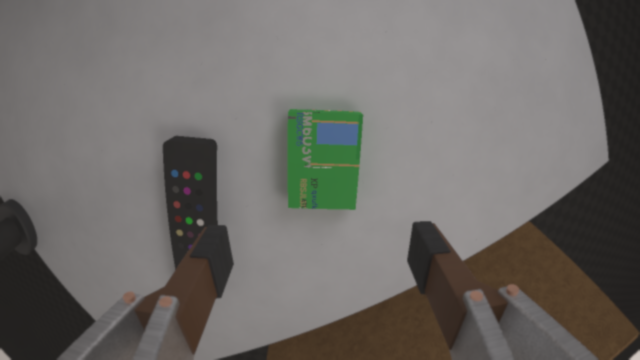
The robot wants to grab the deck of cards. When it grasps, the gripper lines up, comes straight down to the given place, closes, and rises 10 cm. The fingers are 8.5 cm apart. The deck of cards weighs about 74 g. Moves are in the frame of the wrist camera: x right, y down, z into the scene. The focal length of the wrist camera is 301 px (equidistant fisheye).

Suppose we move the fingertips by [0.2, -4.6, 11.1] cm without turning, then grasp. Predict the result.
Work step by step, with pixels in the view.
Open fingertips: [271, 162] and [373, 160]
Their height above the table: 2.4 cm
Way in: clear.
Between the pads: nothing. They close 0.6 cm short of it.
Answer: The fingers miss it, and close on air.

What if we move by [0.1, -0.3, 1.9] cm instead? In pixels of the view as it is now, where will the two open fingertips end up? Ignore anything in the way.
[242, 232] and [402, 229]

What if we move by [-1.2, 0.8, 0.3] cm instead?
[210, 259] and [382, 259]

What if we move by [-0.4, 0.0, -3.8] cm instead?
[191, 267] and [429, 264]

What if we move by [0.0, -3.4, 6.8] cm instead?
[258, 175] and [381, 173]

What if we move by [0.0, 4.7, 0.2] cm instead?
[238, 330] and [402, 327]

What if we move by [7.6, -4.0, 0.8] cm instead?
[388, 162] and [525, 162]

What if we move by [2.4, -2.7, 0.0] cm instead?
[279, 188] and [455, 184]

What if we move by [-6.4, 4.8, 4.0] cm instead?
[164, 296] and [286, 304]
